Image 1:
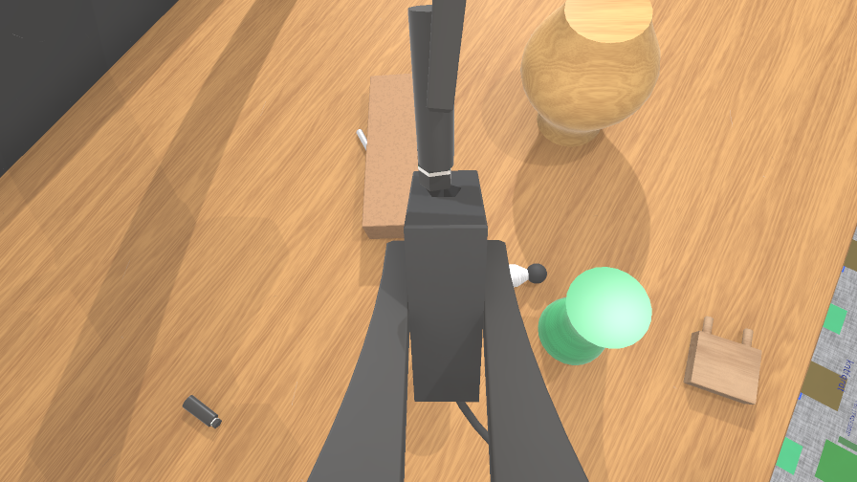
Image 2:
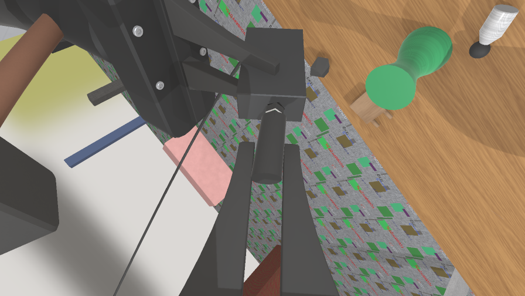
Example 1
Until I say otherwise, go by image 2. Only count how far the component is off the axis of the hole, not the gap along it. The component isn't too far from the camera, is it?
No, it isn't.

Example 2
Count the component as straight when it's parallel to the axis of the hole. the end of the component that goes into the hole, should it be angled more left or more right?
left

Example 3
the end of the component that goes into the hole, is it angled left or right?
right

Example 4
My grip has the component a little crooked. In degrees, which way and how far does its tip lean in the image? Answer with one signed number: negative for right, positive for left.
-4°

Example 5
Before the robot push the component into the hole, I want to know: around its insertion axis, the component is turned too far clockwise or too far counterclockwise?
Too far counterclockwise

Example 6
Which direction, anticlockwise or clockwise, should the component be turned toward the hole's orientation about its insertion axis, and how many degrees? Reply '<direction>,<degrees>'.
clockwise,15
